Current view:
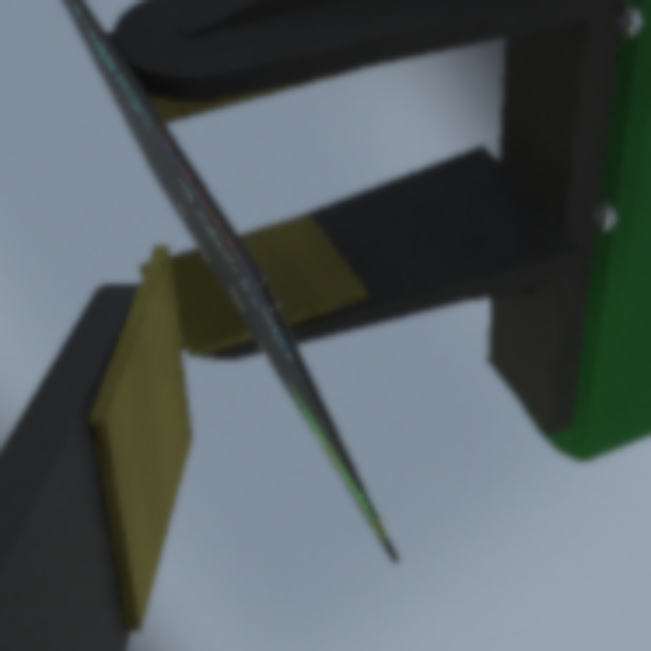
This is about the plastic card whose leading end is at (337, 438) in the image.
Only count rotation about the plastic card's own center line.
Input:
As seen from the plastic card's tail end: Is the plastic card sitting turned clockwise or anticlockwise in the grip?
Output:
Clockwise

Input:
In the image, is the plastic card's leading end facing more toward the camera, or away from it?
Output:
Toward
